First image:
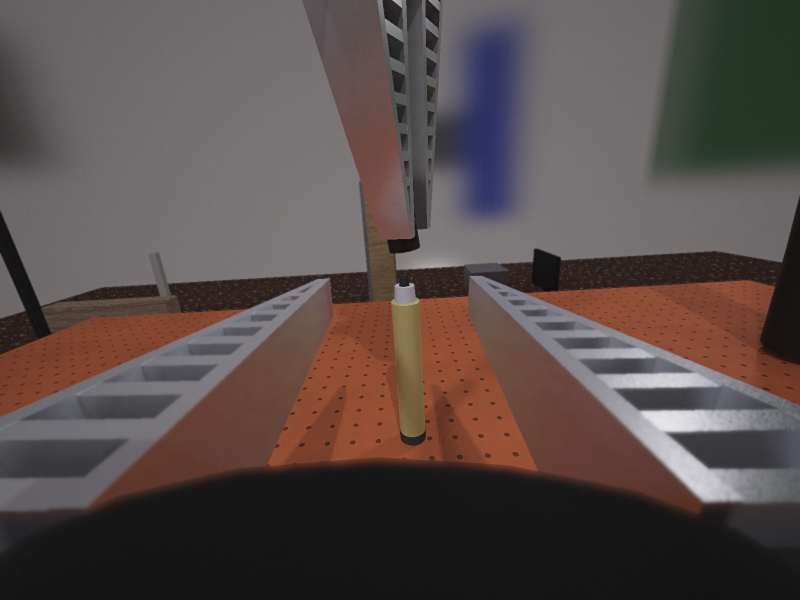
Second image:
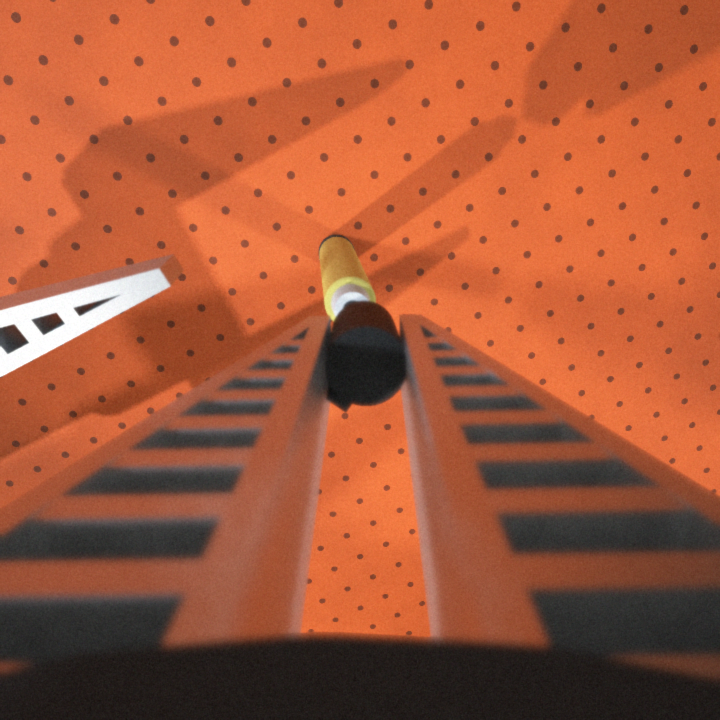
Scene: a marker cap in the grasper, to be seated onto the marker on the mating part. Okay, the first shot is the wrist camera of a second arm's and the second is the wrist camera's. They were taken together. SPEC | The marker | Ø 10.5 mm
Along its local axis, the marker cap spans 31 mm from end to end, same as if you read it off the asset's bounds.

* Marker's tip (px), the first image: (403, 275)
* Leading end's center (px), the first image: (404, 249)
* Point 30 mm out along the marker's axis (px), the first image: (400, 210)
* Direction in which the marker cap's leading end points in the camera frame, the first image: [0.18, 0.93, 0.32]
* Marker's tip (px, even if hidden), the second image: (354, 315)
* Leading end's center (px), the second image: (363, 332)
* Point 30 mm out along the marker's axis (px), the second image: (365, 355)
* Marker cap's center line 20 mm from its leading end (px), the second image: (365, 352)
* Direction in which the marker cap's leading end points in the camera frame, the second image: [-0.02, -0.24, 0.97]
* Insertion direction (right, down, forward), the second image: [-0.10, -0.34, 0.94]
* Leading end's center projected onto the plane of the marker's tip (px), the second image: (359, 317)
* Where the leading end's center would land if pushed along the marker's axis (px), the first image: (406, 274)
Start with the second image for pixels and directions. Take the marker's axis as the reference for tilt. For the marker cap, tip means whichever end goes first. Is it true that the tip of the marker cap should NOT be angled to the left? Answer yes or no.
no
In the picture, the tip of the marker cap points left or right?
right
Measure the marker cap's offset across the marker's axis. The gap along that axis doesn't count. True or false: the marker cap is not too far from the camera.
False
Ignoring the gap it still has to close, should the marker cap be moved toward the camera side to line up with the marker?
Yes
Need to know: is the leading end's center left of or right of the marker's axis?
Right
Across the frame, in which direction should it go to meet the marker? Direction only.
left
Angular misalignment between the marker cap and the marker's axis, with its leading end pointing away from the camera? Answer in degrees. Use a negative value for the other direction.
7
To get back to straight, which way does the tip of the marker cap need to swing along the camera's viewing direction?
Toward the camera
